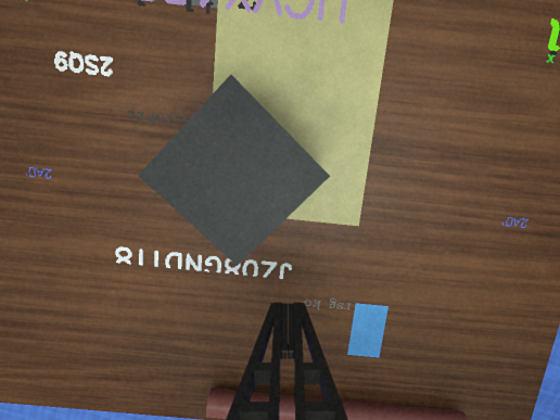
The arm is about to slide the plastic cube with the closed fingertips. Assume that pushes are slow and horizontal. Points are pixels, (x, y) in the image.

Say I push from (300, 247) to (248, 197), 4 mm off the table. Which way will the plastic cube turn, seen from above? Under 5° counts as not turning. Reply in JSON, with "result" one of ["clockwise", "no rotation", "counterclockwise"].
{"result": "clockwise"}
